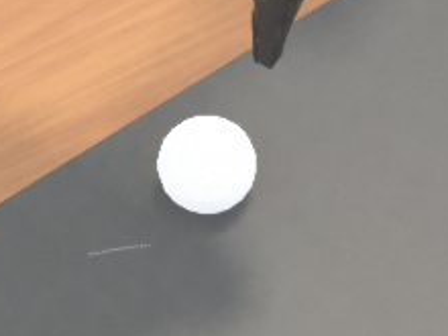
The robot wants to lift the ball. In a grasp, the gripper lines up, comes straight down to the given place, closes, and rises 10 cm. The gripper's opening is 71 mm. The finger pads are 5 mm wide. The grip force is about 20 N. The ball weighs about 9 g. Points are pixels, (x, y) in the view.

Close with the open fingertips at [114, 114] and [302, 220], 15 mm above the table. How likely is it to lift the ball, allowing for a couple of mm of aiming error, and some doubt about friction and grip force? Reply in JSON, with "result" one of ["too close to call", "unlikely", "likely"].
{"result": "likely"}
